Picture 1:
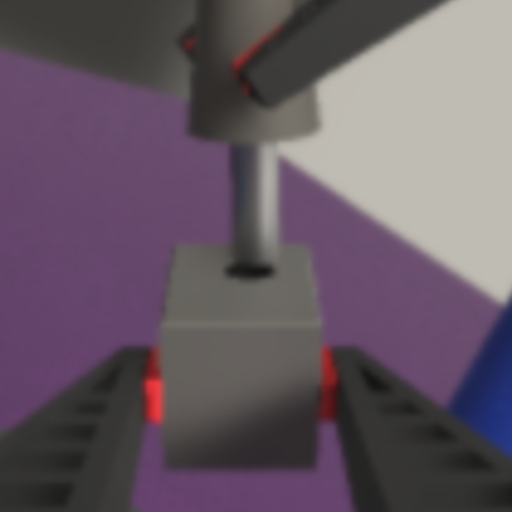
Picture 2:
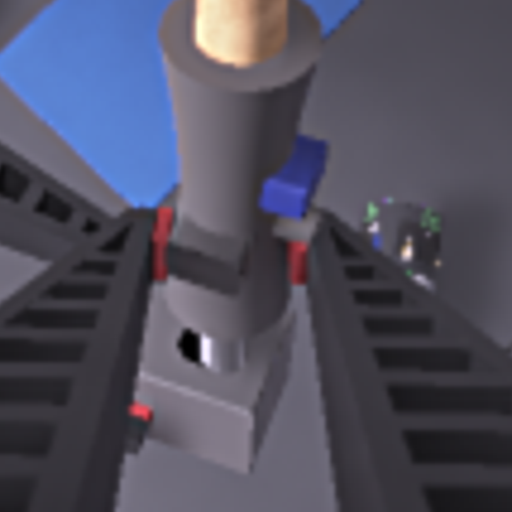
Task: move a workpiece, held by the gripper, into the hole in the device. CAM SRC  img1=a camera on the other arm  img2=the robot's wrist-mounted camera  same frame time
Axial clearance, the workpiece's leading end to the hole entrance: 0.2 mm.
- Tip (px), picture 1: (256, 259)
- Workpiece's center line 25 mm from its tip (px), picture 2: (230, 250)
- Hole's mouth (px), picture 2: (201, 343)
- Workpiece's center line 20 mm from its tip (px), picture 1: (253, 105)
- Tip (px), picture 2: (224, 356)
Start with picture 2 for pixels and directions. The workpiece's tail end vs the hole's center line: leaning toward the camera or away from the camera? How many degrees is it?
1° away
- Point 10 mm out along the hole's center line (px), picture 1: (249, 195)
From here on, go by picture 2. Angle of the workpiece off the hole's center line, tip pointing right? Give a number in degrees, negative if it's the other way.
-1
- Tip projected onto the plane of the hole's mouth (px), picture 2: (224, 357)
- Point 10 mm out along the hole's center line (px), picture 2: (200, 305)
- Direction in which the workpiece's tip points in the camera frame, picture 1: [0.03, 0.91, 0.41]
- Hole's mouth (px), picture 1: (249, 271)
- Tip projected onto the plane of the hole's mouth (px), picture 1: (256, 260)
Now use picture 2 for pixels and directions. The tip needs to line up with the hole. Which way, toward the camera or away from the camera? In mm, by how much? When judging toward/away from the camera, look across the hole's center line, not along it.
2.3 mm away
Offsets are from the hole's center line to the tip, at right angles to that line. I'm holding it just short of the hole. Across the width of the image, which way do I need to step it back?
To the left.
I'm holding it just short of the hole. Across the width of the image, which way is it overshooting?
To the right.
